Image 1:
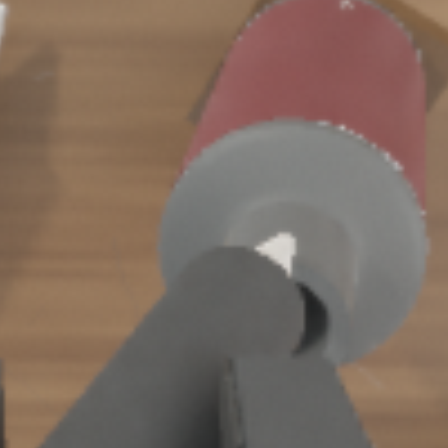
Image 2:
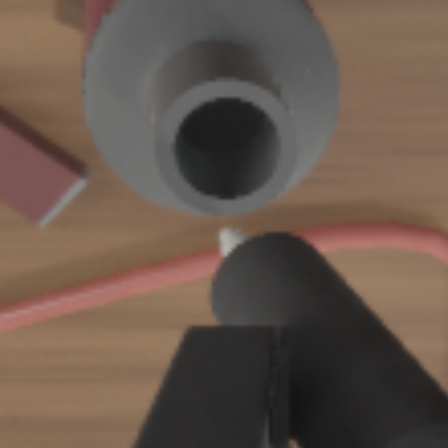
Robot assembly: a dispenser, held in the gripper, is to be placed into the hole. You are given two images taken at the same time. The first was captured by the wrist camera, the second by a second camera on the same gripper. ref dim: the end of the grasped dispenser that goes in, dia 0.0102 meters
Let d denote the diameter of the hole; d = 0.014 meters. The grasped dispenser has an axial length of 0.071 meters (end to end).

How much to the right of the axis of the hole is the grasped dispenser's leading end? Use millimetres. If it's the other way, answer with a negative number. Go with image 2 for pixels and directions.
-2.6
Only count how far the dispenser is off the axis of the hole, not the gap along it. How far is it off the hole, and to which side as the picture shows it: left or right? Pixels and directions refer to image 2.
2.6 mm to the left
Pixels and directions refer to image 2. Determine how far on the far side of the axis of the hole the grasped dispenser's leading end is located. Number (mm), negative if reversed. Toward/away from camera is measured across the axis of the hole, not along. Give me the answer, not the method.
+11.6
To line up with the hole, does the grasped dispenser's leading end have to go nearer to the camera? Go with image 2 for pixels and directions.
yes
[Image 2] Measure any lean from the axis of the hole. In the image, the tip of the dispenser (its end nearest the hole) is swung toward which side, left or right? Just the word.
left
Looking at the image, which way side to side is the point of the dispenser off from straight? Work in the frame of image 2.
Left
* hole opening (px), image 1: x=275, y=327
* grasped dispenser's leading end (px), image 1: x=285, y=241
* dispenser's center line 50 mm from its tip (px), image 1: x=148, y=439
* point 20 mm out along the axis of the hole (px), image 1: x=260, y=402
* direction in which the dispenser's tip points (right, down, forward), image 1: [0.34, -0.44, 0.83]
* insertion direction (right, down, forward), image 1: [0.17, -0.44, 0.88]
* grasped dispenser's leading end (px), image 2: x=227, y=234
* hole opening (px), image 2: x=227, y=149
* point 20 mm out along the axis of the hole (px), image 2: x=241, y=204
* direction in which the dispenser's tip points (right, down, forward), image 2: [-0.37, -0.40, 0.84]
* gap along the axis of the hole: 0.3 mm
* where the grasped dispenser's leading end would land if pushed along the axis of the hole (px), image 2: x=227, y=233
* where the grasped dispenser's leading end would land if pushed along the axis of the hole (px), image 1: x=285, y=240
